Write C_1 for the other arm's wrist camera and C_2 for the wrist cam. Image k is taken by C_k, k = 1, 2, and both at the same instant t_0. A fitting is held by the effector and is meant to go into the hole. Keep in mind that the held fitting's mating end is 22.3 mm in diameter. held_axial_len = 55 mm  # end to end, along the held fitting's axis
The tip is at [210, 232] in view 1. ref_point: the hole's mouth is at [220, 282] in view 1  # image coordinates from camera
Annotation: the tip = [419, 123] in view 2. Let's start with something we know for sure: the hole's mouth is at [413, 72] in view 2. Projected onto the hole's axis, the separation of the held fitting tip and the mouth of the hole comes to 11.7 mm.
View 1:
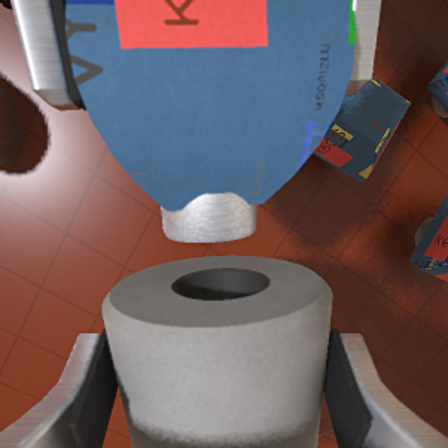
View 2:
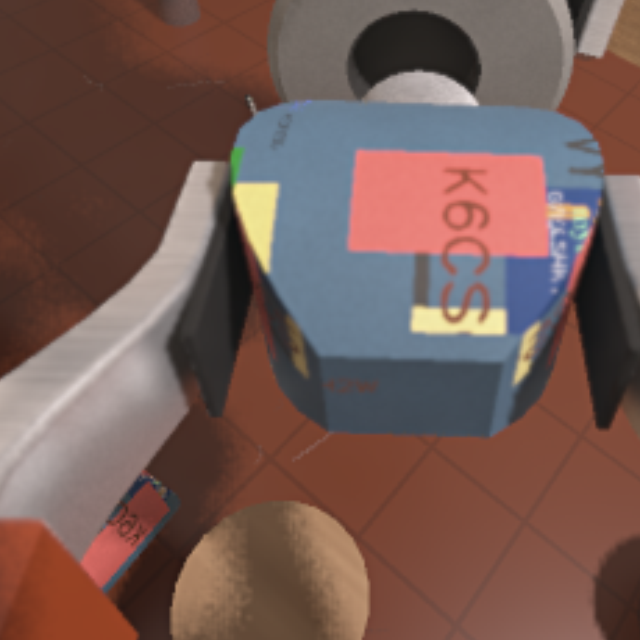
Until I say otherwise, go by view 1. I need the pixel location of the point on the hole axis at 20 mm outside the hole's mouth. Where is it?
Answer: [216, 196]
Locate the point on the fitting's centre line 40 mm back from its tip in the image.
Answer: [198, 11]
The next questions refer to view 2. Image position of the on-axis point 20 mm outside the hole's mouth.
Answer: [411, 139]
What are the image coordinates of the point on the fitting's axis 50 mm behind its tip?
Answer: [411, 365]
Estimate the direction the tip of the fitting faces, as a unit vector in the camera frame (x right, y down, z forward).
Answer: [0.02, -0.70, 0.72]
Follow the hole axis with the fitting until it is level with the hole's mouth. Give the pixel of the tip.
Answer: [420, 86]
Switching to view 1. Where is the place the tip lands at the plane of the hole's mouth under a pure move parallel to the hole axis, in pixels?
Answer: [213, 279]
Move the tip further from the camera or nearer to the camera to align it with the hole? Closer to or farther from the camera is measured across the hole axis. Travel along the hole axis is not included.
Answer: Nearer
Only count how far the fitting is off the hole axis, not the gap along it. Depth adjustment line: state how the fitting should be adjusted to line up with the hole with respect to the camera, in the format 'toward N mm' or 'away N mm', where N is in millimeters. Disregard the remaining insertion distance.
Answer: toward 2.7 mm
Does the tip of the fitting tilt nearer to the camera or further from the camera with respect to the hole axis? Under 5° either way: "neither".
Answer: neither
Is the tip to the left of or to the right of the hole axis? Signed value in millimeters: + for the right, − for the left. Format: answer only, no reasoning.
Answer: -1.8
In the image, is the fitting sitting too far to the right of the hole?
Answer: No
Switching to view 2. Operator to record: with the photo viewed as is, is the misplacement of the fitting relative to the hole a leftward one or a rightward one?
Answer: Rightward
